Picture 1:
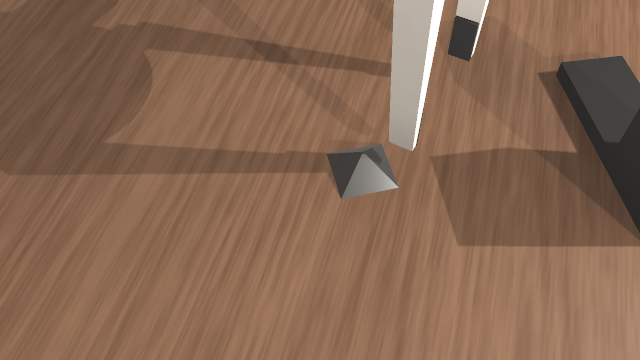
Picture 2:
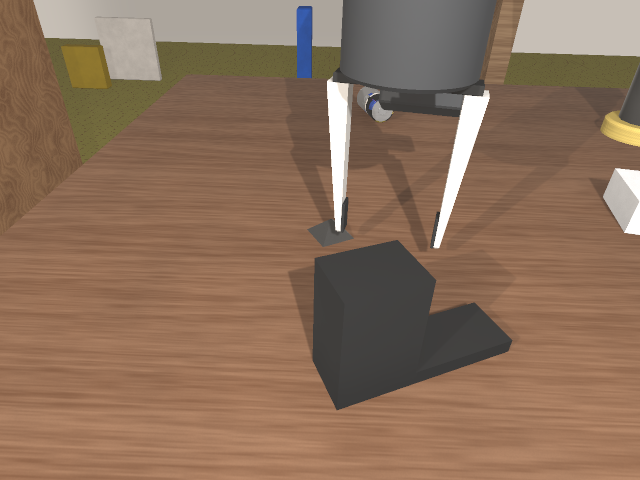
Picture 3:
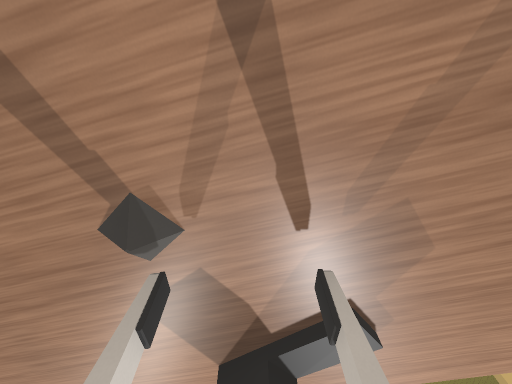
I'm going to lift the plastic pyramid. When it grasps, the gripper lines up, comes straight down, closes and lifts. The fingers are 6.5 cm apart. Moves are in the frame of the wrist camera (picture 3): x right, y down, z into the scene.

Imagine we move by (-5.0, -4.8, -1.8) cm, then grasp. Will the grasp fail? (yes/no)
yes

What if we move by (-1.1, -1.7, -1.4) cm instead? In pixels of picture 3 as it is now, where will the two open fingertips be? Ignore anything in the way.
(126, 250) and (296, 248)

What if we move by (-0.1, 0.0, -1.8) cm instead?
(147, 300) and (327, 297)

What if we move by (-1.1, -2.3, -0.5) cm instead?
(138, 229) and (292, 226)

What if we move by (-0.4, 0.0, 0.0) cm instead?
(158, 280) and (305, 278)
